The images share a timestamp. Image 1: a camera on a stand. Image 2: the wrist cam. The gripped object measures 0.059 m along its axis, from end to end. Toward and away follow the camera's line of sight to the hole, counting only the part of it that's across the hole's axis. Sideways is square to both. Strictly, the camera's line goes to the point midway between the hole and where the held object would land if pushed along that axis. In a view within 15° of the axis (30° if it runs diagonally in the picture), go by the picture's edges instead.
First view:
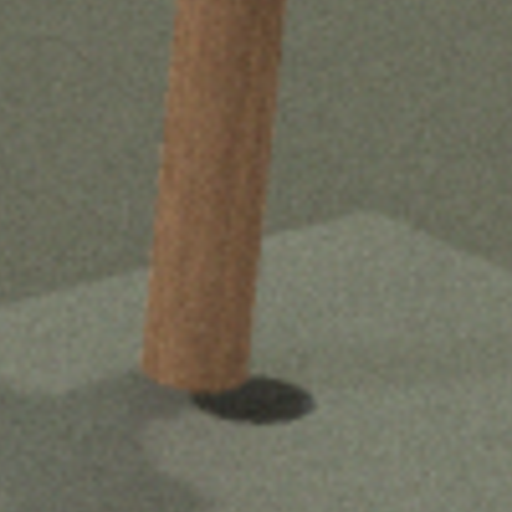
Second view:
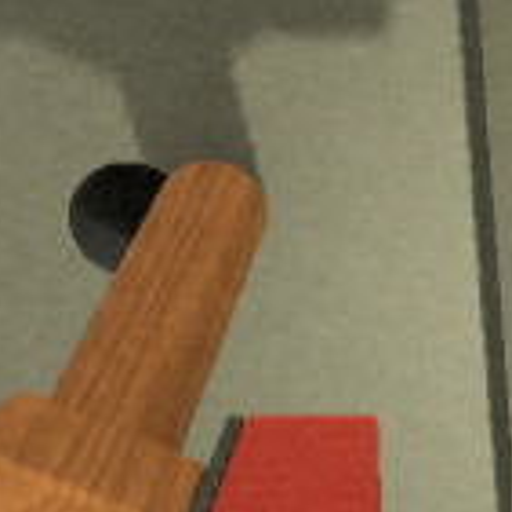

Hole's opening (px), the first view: (253, 399)
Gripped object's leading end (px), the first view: (193, 371)
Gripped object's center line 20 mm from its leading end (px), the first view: (213, 181)
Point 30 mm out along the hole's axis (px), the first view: (271, 111)
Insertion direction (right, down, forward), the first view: [-0.04, 0.94, 0.34]
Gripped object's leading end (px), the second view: (212, 211)
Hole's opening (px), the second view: (131, 221)
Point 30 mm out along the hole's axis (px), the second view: (40, 372)
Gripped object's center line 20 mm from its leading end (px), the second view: (165, 314)
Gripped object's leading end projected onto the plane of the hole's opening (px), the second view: (213, 209)
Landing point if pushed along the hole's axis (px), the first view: (193, 375)

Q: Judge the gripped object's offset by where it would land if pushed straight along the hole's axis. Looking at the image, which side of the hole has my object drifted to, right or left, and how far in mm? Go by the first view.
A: Left, 6.0 mm

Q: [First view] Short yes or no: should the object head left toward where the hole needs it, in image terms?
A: No

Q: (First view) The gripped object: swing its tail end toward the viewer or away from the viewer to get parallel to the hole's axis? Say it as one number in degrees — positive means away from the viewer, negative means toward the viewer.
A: -1.4

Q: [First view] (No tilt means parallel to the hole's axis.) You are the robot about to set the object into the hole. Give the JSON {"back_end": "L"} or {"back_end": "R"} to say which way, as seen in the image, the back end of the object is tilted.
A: {"back_end": "R"}

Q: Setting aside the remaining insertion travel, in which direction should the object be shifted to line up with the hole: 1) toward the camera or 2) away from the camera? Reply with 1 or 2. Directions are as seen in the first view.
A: 1

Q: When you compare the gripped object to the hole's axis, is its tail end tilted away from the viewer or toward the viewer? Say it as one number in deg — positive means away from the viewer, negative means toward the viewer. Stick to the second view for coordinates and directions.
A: 2.4
